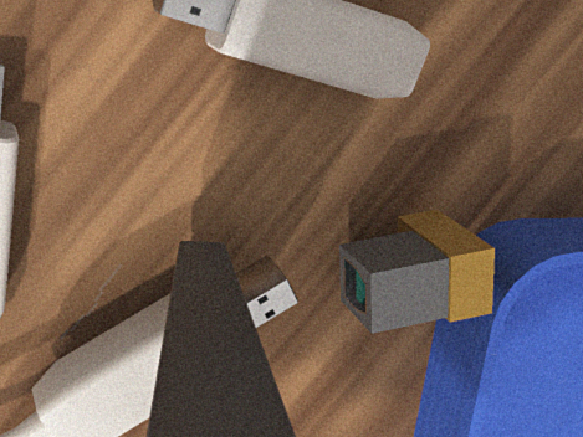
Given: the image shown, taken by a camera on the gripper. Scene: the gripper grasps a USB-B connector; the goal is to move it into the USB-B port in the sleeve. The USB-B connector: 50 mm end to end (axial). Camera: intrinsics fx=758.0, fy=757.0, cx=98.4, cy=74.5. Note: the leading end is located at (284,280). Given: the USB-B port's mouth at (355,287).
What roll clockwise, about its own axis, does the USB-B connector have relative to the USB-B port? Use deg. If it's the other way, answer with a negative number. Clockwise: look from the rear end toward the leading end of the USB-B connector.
+2
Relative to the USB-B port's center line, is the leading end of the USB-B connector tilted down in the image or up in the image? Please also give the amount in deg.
19° up
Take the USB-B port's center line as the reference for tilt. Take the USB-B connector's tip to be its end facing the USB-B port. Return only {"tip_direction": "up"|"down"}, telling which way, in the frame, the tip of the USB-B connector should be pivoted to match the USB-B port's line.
{"tip_direction": "down"}
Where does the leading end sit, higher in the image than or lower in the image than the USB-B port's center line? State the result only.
Higher
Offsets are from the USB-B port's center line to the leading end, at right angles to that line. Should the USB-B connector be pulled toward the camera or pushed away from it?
pushed
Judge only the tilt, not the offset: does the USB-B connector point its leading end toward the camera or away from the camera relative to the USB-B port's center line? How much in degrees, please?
11° toward
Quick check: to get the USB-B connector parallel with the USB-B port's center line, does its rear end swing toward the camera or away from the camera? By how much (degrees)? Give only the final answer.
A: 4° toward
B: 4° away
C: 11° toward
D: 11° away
C
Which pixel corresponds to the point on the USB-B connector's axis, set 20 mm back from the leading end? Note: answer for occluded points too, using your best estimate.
(191,335)
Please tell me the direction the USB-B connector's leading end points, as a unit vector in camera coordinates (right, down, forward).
[0.87, -0.49, 0.07]
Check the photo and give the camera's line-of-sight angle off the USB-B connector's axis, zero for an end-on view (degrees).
82
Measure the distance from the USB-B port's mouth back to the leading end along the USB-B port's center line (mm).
14
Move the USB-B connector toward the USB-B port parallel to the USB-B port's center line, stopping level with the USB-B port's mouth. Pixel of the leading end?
(355,266)
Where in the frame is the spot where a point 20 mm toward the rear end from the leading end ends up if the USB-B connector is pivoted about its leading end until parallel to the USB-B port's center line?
(180,300)
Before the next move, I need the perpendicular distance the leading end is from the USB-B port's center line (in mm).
5
